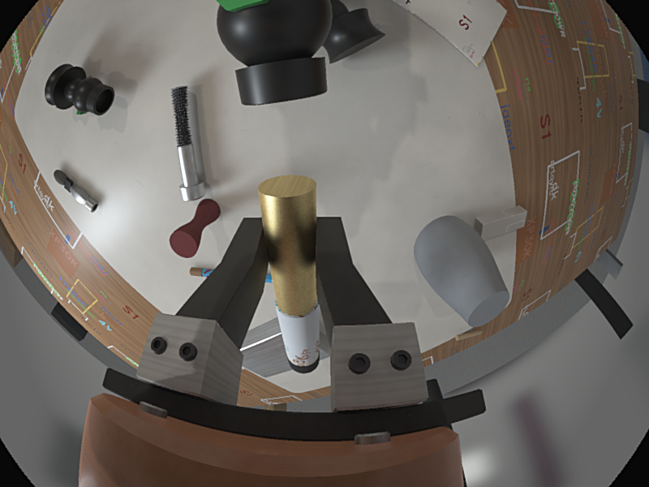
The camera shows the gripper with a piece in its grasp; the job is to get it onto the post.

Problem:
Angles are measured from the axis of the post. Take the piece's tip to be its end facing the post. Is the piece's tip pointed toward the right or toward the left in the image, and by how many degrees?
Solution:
Toward the right, 6°
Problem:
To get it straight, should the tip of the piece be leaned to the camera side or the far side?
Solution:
Lean it 8° to the camera side.
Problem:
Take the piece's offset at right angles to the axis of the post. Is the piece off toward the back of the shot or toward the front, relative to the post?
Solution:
Toward the back
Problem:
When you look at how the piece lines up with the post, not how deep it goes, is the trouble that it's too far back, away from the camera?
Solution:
Yes
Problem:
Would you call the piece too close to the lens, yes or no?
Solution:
No
